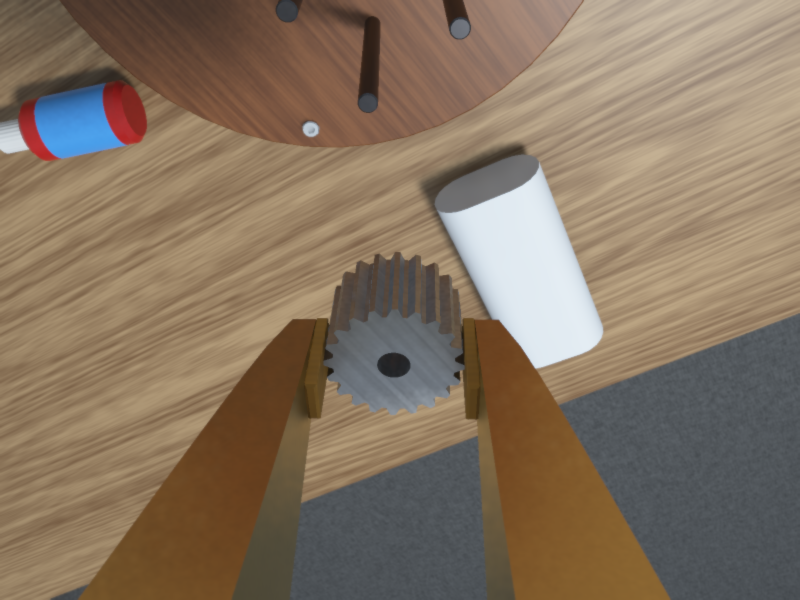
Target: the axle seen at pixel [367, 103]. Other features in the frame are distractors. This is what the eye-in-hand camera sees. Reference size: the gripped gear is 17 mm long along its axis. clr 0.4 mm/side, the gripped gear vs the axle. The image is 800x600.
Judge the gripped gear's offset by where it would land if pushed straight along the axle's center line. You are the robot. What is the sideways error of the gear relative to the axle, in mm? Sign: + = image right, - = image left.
+7.2 mm
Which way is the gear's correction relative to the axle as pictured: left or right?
Left
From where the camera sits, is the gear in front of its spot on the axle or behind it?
behind
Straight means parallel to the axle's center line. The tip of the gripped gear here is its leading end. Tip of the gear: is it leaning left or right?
Right.
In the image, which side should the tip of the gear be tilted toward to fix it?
Left
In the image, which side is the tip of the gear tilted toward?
Right
